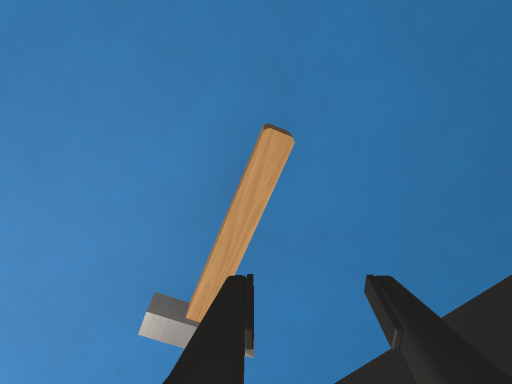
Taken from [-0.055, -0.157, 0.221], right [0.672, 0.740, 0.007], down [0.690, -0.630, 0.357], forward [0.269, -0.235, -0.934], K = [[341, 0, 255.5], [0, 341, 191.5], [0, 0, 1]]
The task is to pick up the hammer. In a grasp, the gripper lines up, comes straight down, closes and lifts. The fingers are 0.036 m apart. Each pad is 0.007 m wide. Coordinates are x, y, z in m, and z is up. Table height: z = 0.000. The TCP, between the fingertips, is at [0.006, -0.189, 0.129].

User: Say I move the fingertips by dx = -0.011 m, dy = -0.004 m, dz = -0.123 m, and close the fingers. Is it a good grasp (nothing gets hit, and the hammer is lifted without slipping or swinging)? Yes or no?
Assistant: No
